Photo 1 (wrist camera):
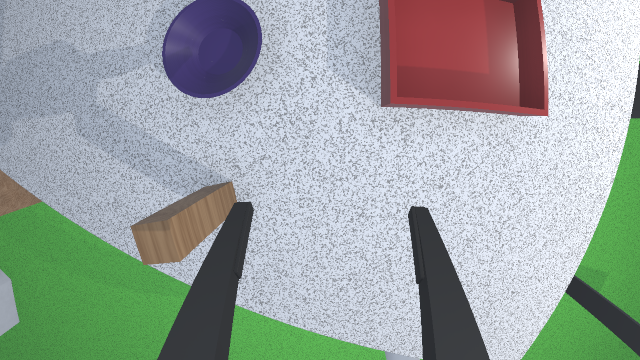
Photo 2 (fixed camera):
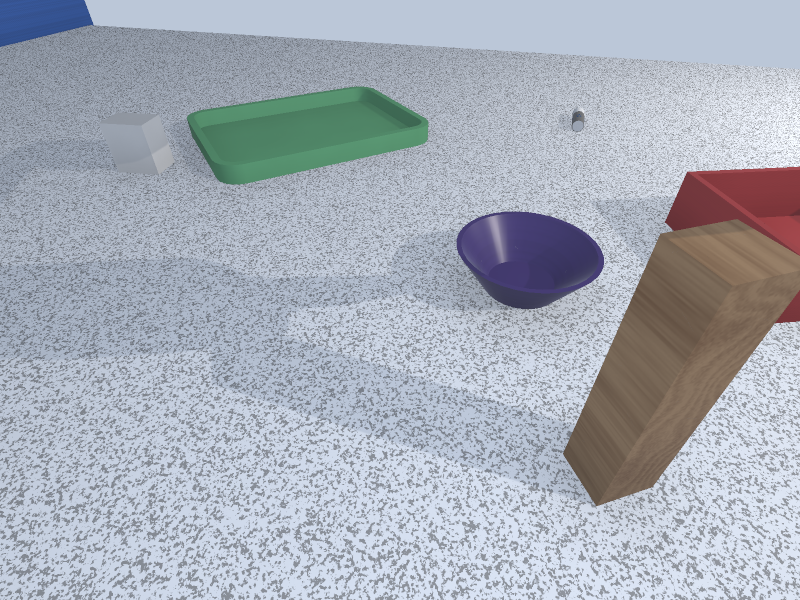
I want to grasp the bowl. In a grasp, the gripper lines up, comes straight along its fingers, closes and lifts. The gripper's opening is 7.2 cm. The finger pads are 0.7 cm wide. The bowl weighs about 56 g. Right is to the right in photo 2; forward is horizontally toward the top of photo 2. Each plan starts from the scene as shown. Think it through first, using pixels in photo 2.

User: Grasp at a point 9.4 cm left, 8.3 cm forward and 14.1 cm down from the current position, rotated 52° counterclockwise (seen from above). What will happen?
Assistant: Open fingertips: [548, 315] and [581, 259]
Their height above the table: 1.2 cm
Way in: clear.
The fingers overlap it by 2.7 cm from their tips.
They only catch its edge, so the first finger pushes it aside.
Answer: A finger catches its edge, and pushes it aside.

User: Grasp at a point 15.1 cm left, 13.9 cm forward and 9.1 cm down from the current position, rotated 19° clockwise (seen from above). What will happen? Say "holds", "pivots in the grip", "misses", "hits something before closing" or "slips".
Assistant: Open fingertips: [428, 174] and [531, 185]
Their height above the table: 6.2 cm
Way in: clear.
Between the pads: nothing. They close 4.3 cm to the side of it.
Answer: misses
